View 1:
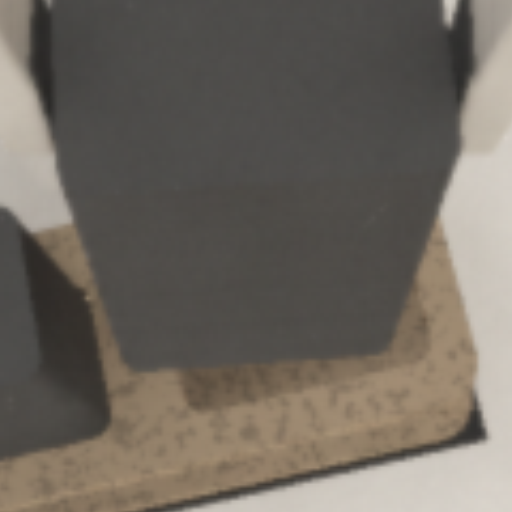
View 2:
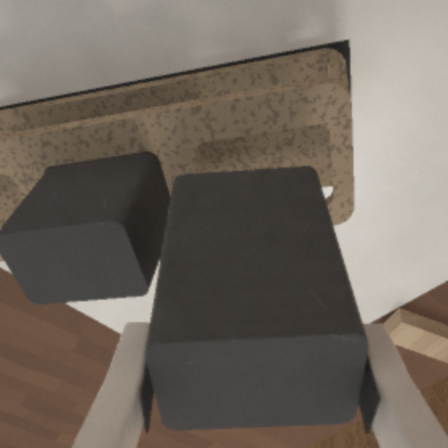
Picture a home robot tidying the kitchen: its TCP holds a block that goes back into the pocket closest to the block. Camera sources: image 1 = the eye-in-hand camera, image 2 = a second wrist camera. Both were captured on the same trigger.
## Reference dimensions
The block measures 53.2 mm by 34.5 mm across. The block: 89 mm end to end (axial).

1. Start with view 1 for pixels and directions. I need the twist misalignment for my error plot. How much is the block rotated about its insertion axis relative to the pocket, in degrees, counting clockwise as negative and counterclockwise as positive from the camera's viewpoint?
-8°
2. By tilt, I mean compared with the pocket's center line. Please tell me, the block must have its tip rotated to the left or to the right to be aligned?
To the right.
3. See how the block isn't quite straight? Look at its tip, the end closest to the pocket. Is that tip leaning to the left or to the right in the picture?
Left
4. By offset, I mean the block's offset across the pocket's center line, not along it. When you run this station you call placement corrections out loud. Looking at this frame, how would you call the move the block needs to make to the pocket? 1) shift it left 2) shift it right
2
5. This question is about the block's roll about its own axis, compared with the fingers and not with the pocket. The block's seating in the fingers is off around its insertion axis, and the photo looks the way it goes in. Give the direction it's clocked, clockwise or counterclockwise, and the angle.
counterclockwise, 4°
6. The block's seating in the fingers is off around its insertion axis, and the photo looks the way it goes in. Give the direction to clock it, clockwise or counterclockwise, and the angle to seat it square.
clockwise, 4°
